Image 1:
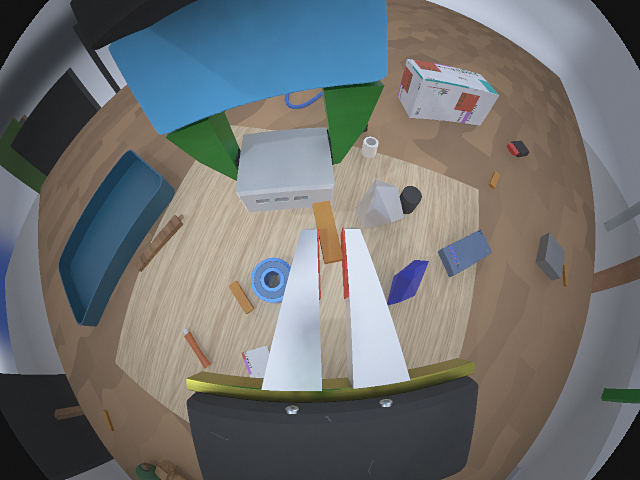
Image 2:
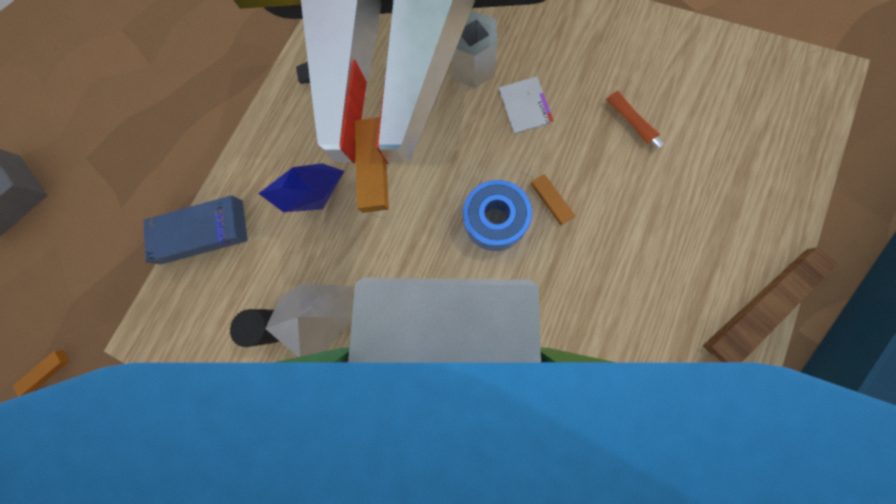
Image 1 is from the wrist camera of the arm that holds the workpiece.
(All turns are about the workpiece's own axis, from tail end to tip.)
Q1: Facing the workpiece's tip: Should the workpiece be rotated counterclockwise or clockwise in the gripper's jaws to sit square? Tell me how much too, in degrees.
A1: 0 deg
